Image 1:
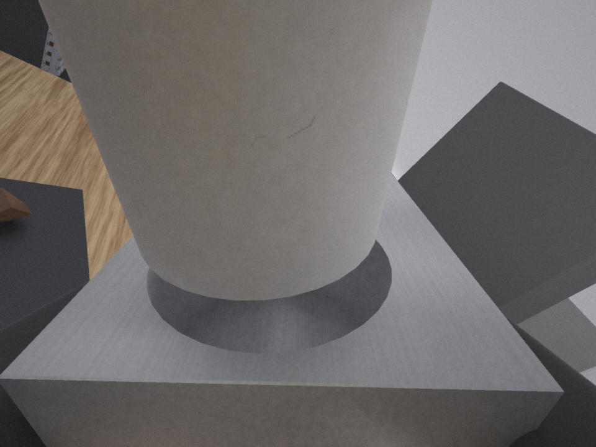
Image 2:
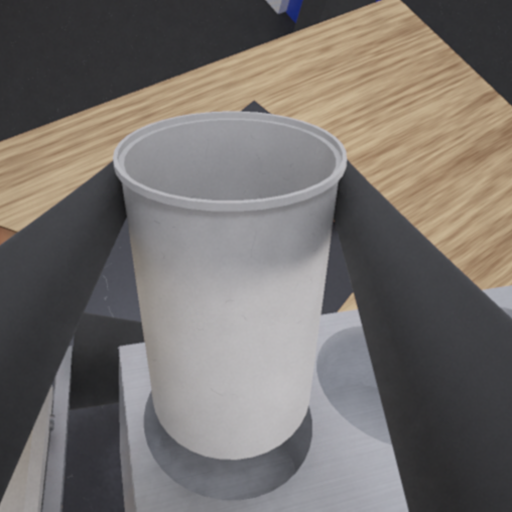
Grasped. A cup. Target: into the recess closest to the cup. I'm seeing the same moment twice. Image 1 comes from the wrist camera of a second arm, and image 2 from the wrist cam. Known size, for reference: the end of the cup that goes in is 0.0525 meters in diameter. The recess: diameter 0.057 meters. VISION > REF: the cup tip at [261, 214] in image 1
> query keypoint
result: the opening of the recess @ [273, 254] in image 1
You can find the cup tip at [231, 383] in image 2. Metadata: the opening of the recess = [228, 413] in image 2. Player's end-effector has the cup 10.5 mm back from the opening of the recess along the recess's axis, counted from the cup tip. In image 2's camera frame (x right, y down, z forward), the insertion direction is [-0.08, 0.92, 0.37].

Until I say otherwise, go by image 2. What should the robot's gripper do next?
Swing the cup's back end 4° to the right, pivoting on its tip. Move the cup 3 mm nearer to the camera. Then push it straight in.
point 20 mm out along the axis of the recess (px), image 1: [271, 177]
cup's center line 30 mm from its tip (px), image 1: [253, 71]
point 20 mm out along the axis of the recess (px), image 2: [233, 368]
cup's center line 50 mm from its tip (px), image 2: [230, 259]
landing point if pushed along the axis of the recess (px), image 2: [229, 406]
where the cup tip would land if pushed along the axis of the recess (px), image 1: [263, 252]
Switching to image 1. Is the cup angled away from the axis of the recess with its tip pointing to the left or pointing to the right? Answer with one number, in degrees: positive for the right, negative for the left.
1
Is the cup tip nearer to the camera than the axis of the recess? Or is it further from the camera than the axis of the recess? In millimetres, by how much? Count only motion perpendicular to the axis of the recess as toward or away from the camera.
further, 1 mm
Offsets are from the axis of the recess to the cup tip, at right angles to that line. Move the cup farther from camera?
No
